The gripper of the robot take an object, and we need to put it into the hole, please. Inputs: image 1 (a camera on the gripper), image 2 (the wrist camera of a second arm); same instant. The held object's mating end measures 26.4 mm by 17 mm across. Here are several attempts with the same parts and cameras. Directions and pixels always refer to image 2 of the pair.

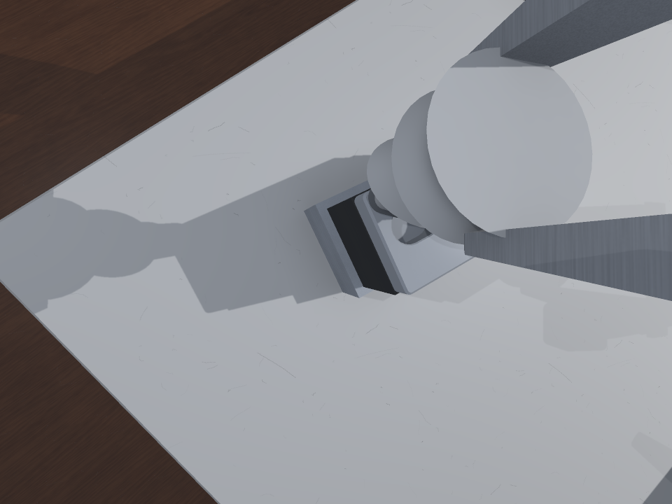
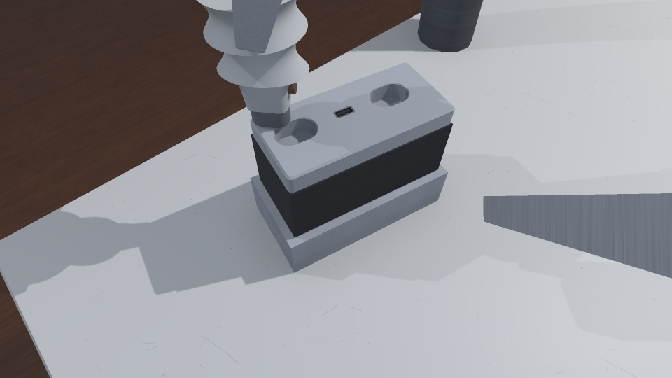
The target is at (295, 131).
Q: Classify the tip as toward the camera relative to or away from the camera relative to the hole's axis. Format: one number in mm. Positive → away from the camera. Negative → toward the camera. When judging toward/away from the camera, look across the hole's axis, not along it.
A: +12.3
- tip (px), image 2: (271, 119)
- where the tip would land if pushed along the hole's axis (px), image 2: (271, 120)

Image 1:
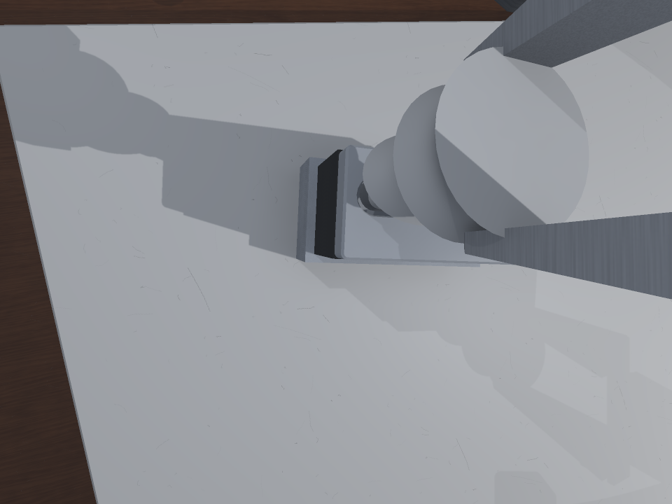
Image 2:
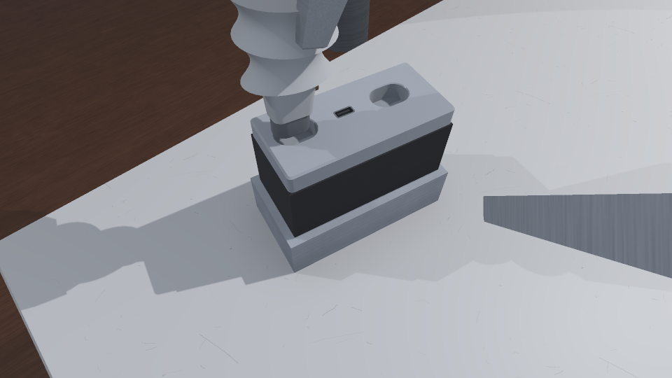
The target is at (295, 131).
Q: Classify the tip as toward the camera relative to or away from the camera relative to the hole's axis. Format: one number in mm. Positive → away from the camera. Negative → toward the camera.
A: -1.4
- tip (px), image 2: (290, 128)
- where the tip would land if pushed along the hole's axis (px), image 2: (291, 132)

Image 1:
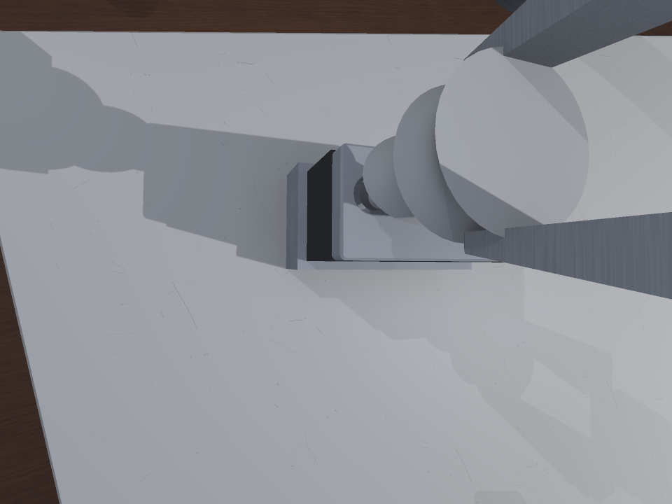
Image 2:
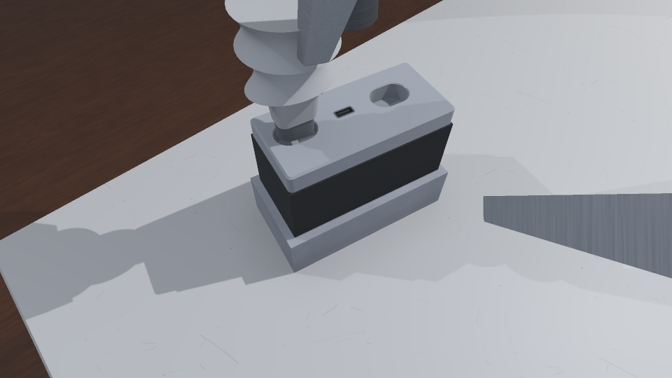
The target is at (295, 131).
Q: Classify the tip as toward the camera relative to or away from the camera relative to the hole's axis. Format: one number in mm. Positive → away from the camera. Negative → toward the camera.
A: -0.6
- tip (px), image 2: (295, 130)
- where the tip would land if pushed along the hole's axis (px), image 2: (295, 131)
